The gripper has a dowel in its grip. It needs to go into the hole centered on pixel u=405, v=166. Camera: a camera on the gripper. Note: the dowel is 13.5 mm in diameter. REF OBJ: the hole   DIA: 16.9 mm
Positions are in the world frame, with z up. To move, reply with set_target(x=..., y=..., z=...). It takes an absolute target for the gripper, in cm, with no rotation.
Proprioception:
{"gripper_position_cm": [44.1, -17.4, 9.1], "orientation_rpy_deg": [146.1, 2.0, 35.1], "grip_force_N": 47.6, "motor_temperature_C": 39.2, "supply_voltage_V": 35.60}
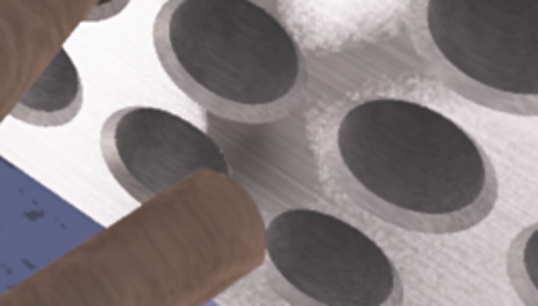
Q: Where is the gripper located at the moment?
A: [44.1, -17.4, 9.1]
